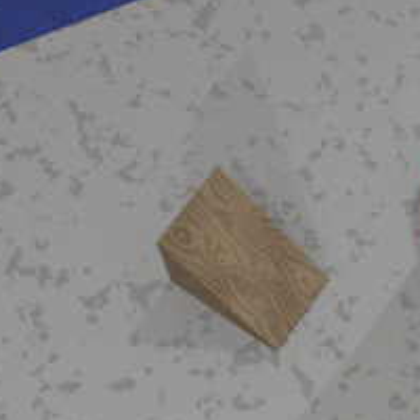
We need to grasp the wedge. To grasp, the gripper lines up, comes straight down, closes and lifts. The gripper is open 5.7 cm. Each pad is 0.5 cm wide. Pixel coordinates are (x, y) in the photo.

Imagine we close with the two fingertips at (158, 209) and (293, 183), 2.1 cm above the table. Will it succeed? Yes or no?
No
